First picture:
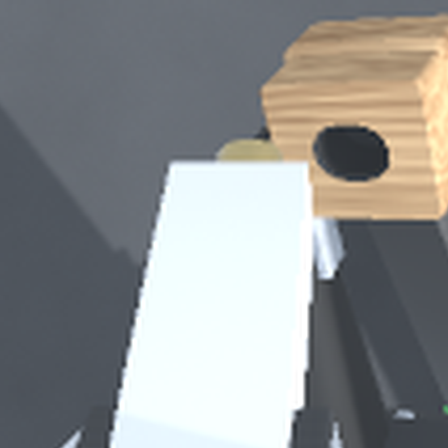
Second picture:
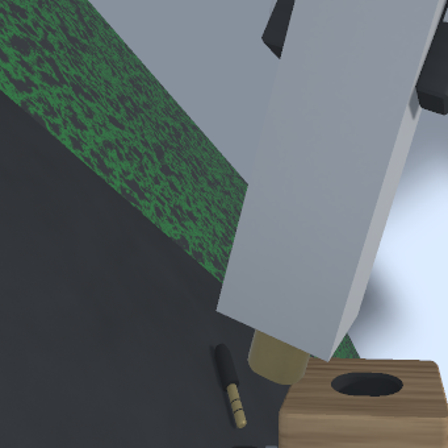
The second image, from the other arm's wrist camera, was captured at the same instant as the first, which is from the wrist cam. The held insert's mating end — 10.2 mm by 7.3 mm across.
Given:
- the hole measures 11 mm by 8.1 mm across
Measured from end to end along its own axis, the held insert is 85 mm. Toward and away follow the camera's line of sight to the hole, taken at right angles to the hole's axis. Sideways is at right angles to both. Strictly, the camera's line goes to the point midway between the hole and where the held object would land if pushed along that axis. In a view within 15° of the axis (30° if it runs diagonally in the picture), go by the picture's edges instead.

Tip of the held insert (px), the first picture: (250, 158)
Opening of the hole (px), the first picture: (351, 153)
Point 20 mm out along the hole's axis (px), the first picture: (299, 223)
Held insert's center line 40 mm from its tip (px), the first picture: (222, 363)
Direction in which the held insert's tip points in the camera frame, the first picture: [0.00, -0.72, 0.69]
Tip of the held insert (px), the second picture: (275, 366)
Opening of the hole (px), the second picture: (367, 383)
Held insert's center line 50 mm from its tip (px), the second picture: (356, 85)
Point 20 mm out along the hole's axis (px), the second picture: (368, 263)
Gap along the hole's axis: 2.2 mm
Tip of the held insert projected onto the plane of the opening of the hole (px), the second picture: (275, 379)
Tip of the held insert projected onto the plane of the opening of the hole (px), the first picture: (256, 151)
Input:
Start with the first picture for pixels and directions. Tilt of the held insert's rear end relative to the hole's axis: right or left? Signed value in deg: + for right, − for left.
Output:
20.9
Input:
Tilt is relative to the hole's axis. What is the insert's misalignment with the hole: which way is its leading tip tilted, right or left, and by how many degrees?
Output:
Left, 20.9 degrees
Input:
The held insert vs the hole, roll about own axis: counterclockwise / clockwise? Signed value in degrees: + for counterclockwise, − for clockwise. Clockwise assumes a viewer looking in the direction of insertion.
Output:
-11.8
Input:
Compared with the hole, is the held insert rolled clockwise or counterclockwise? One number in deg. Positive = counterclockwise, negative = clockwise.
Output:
-11.8
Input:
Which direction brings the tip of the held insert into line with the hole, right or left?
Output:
Right
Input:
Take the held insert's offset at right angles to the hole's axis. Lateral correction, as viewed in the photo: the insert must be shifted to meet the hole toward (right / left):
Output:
Right
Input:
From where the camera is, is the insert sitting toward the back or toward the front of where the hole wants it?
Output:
back
